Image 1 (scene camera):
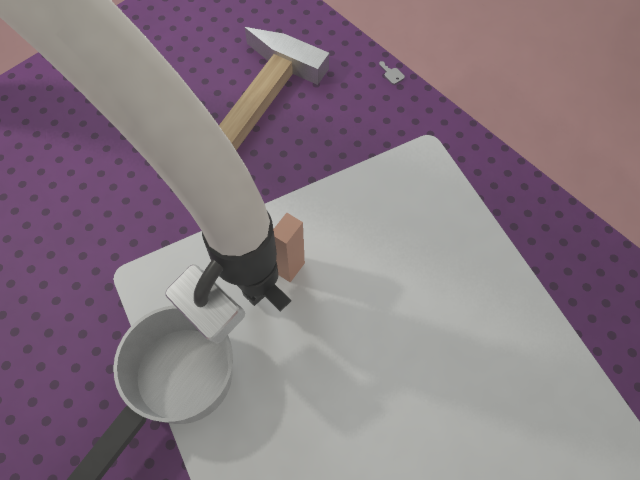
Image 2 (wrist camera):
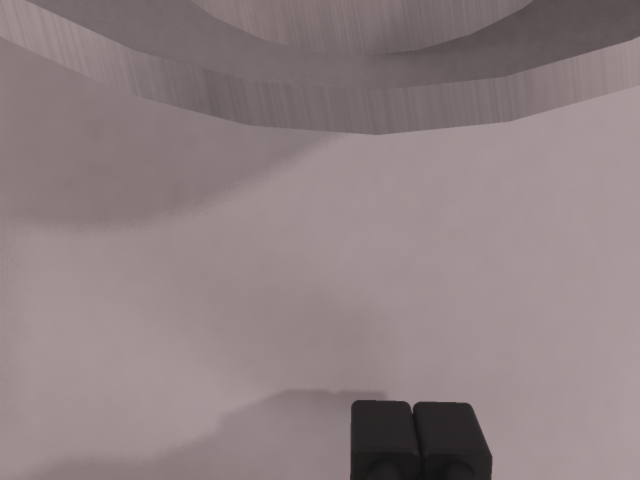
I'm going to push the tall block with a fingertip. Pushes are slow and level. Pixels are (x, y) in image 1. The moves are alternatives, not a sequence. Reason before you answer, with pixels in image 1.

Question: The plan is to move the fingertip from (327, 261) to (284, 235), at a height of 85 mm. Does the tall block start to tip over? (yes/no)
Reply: Center of mass: (288, 249)
The push is 85 mm up, and the edge of the base is 10 mm past the center of mass.
Tipping takes table friction over about 0.1, and most tables have more.
Answer: yes

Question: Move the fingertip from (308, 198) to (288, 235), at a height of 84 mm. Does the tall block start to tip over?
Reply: Center of mass: (288, 249)
The push is 84 mm up, and the edge of the base is 15 mm past the center of mass.
Tipping takes table friction over about 0.2, and most tables have more.
Answer: Yes.
